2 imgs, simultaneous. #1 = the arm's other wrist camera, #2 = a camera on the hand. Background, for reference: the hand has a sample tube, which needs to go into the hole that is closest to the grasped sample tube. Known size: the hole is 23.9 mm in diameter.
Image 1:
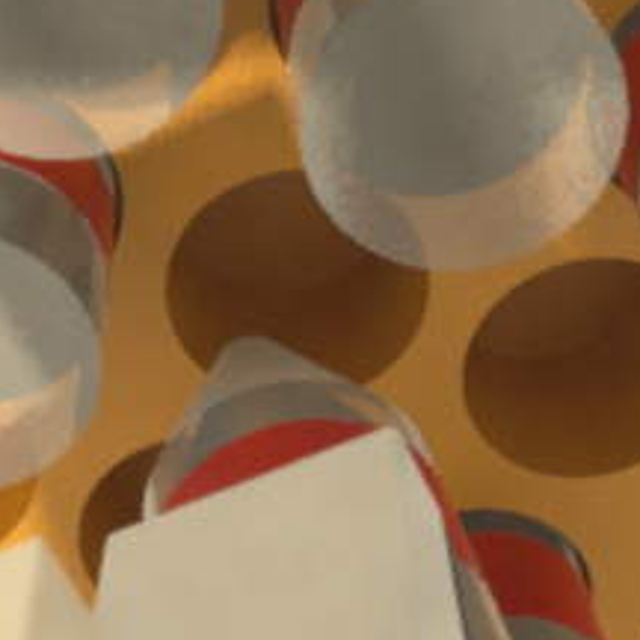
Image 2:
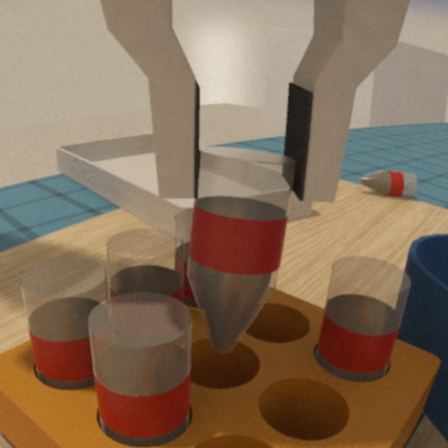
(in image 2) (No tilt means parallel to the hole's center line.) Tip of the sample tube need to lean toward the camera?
No
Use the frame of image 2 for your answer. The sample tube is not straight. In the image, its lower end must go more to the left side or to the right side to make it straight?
right
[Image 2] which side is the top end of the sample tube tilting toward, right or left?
right
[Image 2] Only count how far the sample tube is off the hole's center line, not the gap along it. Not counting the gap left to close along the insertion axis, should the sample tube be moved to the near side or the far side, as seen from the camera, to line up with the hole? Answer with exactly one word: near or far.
far
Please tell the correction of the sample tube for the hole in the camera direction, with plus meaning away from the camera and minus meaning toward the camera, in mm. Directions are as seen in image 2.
+5.2 mm
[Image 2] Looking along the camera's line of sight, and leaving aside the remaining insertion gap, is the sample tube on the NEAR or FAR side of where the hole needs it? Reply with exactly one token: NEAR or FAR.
NEAR
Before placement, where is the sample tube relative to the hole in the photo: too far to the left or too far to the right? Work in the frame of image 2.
It's too far to the right.
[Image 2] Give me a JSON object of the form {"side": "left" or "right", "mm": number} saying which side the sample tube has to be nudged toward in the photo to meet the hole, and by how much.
{"side": "left", "mm": 0.9}
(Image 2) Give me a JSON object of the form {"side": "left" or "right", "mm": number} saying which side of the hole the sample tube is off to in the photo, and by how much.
{"side": "right", "mm": 0.9}
